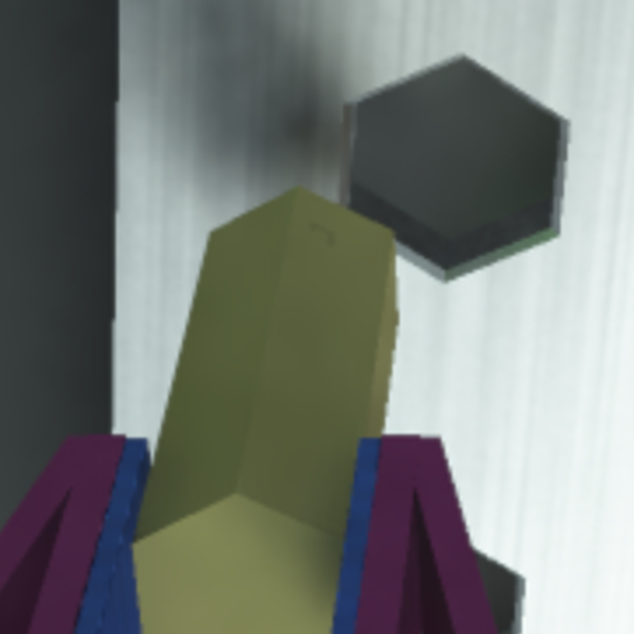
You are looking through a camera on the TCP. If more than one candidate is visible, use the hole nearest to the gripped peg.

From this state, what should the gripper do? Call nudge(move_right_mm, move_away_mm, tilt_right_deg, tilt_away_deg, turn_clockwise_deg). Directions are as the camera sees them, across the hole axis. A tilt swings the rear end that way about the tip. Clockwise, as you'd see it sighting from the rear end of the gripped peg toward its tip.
nudge(7.4, -4.9, 0, -4, 6)
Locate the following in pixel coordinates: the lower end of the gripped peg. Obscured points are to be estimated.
(305, 276)
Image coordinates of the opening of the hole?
(452, 170)
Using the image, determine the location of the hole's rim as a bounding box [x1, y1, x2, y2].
[346, 67, 559, 269]
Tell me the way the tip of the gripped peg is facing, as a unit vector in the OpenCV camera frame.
[0.00, -0.52, 0.86]
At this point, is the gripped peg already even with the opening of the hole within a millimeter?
no
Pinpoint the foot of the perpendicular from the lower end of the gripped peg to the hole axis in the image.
(446, 221)
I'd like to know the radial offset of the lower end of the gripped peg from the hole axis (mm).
9 mm
